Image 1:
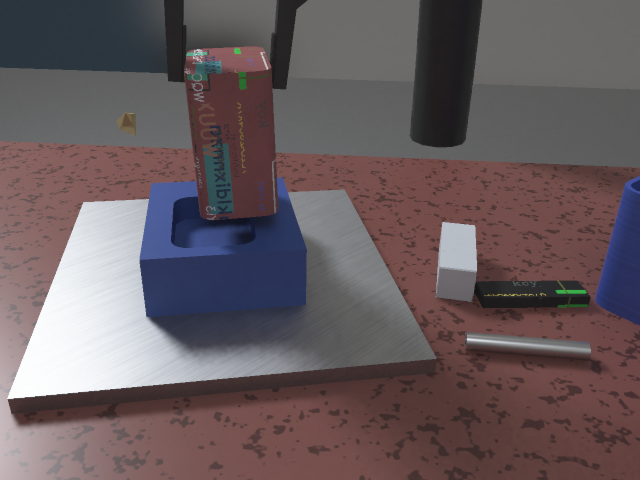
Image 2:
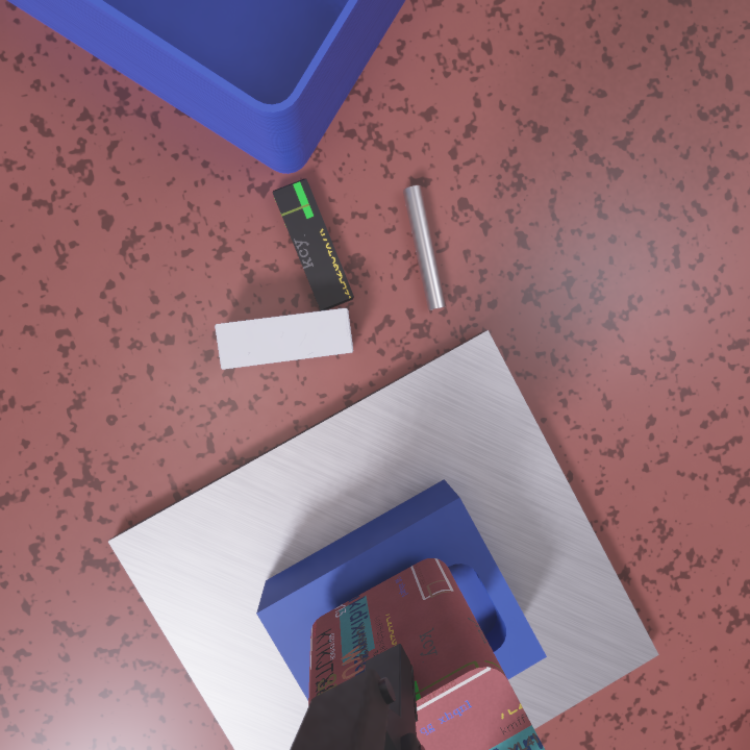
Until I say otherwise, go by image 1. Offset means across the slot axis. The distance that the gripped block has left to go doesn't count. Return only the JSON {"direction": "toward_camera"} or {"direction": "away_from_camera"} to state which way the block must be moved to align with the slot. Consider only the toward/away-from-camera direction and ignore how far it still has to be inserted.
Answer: {"direction": "toward_camera"}
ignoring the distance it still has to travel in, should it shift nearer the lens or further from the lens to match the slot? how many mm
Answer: nearer the lens, 8.3 mm
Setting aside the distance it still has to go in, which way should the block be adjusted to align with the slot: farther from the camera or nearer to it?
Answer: Nearer
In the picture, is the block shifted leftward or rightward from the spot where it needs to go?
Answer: It's shifted rightward.
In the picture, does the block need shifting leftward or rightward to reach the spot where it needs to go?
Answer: It needs shifting leftward.
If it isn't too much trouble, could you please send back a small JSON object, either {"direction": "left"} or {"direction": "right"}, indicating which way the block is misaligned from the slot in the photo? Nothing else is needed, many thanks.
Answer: {"direction": "right"}
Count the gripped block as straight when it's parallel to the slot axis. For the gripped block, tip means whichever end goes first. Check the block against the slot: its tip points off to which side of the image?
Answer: Right
